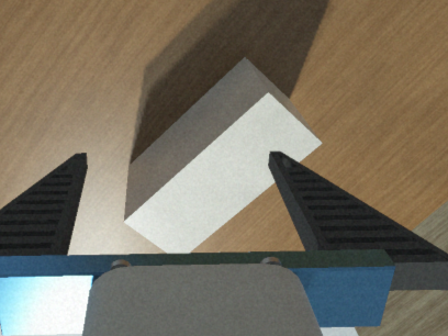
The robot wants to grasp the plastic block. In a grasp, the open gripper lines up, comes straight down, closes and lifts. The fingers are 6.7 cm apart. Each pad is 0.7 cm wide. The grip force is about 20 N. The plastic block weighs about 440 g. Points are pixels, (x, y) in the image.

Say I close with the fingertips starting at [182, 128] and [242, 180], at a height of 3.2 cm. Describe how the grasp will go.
It's held firmly, and lifts cleanly.
